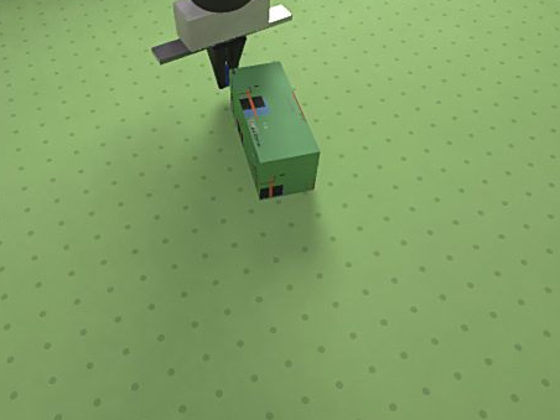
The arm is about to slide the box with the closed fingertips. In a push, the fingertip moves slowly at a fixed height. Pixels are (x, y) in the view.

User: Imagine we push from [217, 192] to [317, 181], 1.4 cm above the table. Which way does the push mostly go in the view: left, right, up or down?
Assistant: right

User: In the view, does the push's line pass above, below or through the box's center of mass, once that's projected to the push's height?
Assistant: Below it

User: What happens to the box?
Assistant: It slides, and turns counterclockwise by about 45° (seen from above).
